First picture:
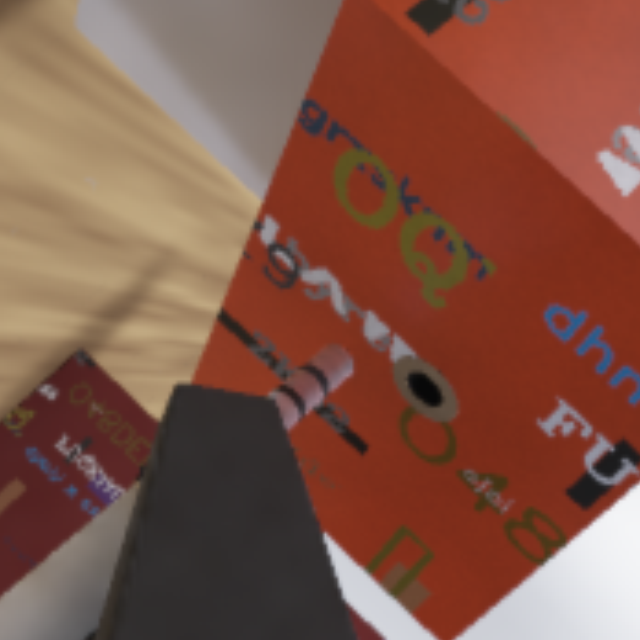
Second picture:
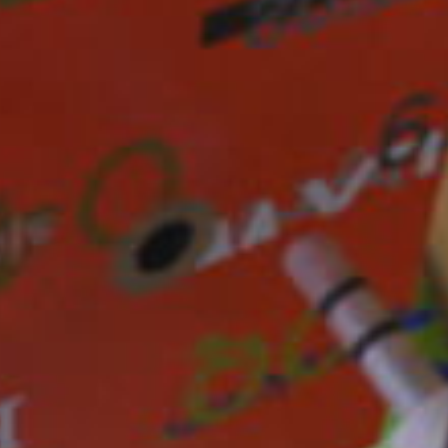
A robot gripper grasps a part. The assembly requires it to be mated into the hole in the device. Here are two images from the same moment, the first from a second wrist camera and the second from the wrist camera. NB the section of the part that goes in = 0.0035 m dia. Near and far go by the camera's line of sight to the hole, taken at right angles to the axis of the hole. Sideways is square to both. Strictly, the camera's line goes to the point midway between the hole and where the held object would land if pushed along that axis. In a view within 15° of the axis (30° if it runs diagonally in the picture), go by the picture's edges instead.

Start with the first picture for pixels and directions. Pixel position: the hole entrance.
[425, 389]
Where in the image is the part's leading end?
[342, 356]
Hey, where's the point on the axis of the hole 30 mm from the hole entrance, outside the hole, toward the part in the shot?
[208, 602]
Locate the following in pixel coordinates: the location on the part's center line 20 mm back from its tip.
[201, 479]
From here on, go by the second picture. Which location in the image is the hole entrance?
[164, 246]
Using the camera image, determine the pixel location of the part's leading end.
[302, 244]
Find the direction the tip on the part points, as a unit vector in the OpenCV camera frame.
[-0.61, -0.77, 0.20]
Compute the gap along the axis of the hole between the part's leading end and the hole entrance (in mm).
3.6
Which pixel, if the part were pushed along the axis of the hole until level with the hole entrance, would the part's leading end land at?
[267, 206]
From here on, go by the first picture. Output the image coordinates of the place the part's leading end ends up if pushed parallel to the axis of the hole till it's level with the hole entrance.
[366, 333]
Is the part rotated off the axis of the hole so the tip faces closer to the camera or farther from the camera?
Farther
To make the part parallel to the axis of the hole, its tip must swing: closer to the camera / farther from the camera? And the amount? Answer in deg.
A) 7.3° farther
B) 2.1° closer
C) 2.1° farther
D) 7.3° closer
D
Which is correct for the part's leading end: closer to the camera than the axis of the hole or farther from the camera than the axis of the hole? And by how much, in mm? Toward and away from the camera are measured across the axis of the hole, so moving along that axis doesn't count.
0.8 mm farther
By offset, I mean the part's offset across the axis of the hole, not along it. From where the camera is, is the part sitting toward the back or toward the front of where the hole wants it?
back
